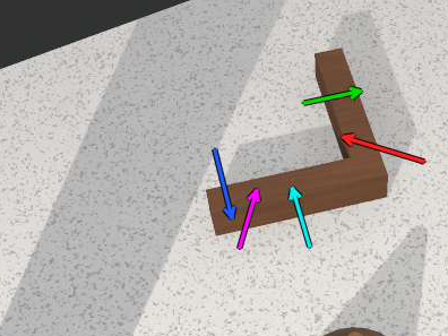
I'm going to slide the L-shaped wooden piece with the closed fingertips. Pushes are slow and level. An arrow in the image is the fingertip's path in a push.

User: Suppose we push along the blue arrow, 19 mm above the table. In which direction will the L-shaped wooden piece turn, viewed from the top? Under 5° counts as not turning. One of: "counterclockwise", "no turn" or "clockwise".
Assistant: counterclockwise

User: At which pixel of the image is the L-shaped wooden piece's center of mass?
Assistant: [320, 156]

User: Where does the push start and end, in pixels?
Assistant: From [214, 150] to [231, 217]
